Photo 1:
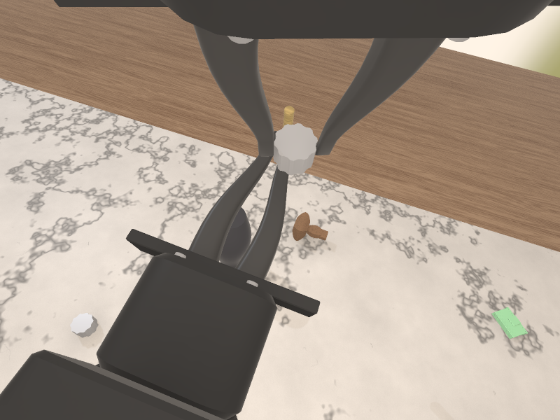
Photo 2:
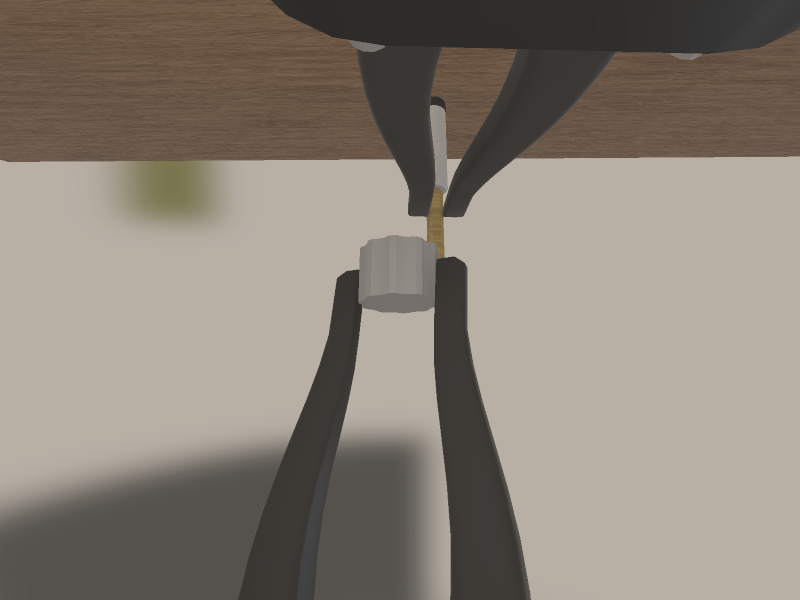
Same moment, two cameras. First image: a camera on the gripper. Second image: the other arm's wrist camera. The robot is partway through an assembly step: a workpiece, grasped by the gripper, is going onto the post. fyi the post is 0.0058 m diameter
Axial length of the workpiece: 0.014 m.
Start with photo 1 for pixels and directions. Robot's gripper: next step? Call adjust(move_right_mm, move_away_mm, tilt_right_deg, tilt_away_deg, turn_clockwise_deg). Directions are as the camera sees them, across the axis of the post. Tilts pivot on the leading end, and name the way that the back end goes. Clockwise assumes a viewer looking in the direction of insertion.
adjust(-5.0, 32.2, 0, 0, 0)

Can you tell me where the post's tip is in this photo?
(289, 109)

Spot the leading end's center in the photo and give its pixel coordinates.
(293, 157)

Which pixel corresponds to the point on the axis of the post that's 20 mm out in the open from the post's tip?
(291, 81)

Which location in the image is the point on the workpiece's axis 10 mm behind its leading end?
(295, 146)

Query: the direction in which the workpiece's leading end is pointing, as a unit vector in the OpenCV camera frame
[-0.03, 0.35, 0.94]

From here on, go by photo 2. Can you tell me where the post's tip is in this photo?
(436, 277)

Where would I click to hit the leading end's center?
(399, 251)

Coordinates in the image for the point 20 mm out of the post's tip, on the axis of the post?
(437, 336)

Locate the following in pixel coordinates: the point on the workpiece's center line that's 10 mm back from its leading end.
(399, 287)

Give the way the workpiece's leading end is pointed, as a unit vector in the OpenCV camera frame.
[0.00, -0.96, 0.27]

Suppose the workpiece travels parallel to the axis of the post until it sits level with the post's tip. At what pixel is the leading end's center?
(399, 242)

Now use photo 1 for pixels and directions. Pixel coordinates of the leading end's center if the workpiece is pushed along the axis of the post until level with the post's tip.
(293, 160)

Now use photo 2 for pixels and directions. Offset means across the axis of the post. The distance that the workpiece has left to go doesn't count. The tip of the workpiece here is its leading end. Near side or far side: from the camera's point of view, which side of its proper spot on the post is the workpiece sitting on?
Near side

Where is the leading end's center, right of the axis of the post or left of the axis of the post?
left
